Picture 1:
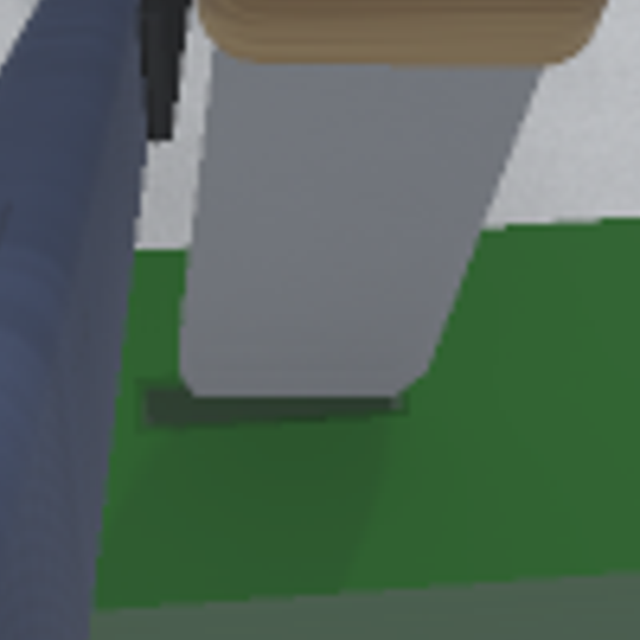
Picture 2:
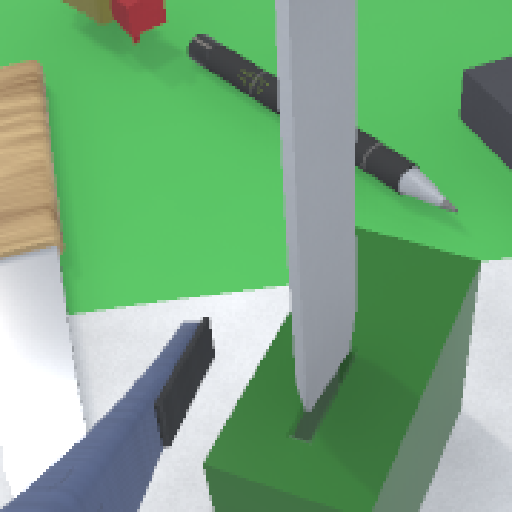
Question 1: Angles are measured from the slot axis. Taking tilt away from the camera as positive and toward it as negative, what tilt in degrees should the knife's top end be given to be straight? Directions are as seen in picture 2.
-5°
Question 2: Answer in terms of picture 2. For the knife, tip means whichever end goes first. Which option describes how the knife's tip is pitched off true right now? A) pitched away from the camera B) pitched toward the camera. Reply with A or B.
B
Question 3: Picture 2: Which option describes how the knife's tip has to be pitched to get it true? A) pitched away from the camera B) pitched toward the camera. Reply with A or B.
A
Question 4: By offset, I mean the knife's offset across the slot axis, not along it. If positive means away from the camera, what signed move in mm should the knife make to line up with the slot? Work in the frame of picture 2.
-1.7 mm
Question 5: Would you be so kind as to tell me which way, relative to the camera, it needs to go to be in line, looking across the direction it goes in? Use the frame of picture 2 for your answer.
Toward the camera
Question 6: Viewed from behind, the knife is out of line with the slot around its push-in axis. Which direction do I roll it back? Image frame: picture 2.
Counterclockwise
